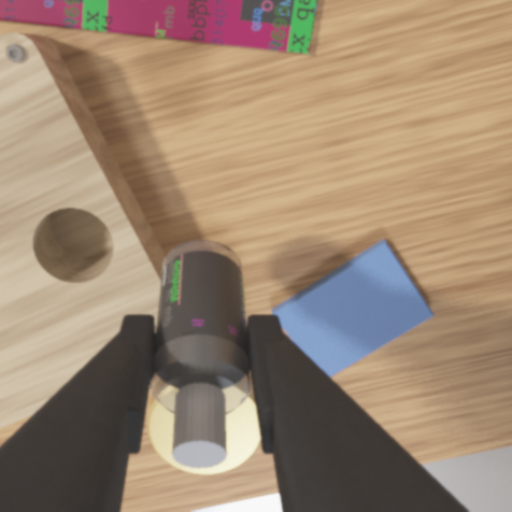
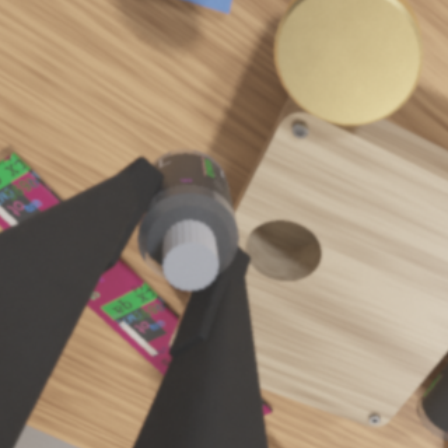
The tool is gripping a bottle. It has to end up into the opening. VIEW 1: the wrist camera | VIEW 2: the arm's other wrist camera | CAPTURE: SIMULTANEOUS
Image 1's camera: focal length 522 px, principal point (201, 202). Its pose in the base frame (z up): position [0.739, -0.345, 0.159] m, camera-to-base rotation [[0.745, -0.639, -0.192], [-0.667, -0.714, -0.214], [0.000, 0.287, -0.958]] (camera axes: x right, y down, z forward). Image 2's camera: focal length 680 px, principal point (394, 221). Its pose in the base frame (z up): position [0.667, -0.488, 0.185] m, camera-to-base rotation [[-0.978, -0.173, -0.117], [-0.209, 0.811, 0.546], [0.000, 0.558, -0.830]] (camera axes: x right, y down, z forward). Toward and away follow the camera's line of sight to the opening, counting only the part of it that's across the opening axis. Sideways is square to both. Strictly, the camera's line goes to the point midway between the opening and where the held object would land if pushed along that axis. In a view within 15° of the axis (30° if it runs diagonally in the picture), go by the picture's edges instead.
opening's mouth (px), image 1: (73, 246)
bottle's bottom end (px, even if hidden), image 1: (202, 264)
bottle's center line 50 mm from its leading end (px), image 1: (199, 449)
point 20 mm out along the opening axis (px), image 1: (54, 275)
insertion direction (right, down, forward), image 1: [0.00, -0.29, 0.96]
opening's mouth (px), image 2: (283, 251)
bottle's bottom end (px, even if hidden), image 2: (185, 185)
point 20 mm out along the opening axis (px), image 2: (273, 294)
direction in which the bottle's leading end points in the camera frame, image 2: [-0.29, -0.36, 0.89]
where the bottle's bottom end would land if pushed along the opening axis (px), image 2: (196, 163)
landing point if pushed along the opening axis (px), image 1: (202, 248)
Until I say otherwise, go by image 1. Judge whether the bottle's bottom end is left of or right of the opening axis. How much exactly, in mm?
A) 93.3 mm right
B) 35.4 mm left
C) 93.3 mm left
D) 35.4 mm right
D
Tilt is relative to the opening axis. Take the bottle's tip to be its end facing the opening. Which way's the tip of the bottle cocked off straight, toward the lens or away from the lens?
Toward
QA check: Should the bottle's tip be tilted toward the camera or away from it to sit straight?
The tip should be tilted 20° away from the camera.
